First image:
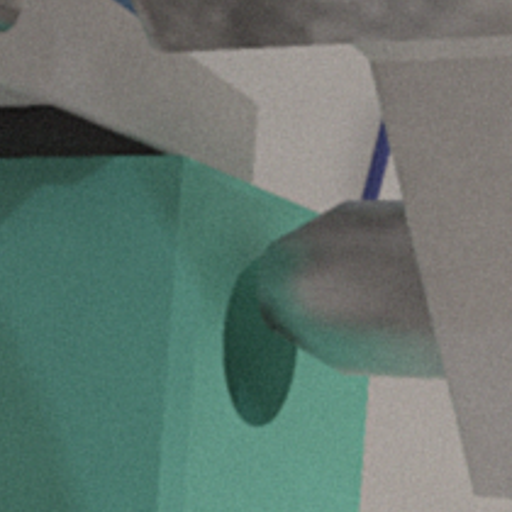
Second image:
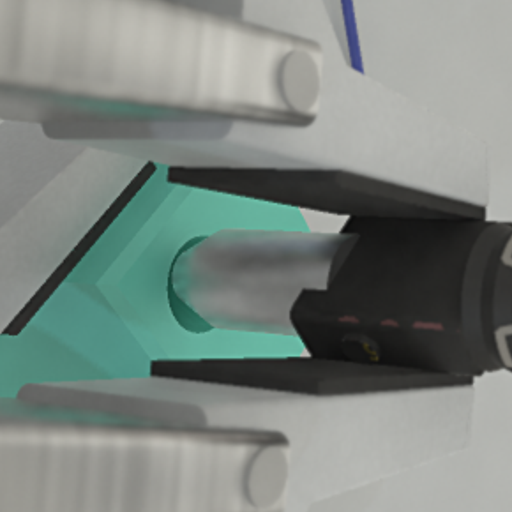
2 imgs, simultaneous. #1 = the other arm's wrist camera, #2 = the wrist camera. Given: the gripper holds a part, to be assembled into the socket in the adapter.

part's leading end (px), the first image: [277, 286]
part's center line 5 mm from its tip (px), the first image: [343, 287]
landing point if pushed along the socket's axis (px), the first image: [252, 285]
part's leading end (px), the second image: [191, 276]
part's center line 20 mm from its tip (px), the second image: [330, 285]
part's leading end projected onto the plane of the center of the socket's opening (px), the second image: [178, 275]
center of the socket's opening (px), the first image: [262, 342]
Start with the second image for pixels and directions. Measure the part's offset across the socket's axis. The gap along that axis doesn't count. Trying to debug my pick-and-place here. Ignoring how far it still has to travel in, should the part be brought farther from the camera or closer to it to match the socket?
Farther
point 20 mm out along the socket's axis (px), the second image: [337, 294]
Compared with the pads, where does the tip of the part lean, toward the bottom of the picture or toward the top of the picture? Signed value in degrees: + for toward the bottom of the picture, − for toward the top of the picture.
0
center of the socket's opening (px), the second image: [202, 284]
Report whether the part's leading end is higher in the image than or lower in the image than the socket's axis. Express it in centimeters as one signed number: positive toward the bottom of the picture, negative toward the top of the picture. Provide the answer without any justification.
-0.09
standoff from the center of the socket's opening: 0.19 cm
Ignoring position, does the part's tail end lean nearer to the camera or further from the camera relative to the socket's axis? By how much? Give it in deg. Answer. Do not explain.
0°
